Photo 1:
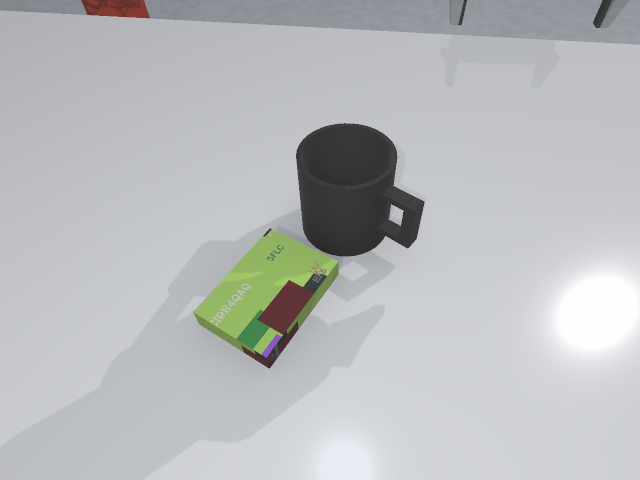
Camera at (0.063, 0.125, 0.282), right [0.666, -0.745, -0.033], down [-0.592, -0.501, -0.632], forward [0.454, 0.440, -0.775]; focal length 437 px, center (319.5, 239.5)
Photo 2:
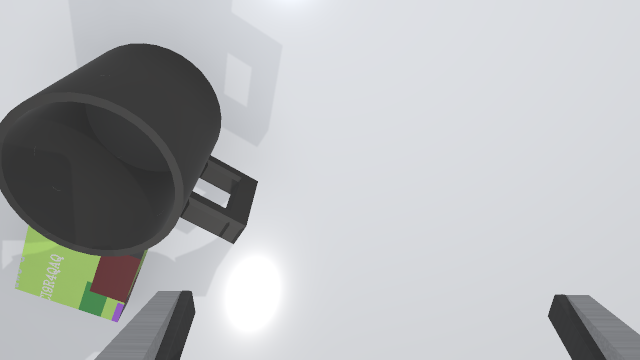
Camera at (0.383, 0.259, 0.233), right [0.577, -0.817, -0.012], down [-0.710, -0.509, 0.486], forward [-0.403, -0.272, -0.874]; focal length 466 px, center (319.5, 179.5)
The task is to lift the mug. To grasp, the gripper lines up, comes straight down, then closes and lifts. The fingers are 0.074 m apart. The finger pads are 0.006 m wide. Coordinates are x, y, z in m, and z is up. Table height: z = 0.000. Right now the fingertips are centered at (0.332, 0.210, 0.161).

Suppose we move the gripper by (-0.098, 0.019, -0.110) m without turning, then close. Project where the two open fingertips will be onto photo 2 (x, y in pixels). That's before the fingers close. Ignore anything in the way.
(121, 245) and (272, 246)

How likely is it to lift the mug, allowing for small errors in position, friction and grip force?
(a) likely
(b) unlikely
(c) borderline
b

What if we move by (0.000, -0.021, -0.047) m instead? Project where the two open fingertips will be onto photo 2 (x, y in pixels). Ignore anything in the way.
(291, 221) and (531, 223)

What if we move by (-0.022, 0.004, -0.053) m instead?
(191, 219) and (420, 221)

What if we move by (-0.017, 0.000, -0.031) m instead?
(193, 259) and (456, 261)

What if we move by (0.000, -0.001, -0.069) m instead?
(247, 157) and (466, 158)

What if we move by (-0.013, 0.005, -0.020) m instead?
(171, 267) and (463, 270)
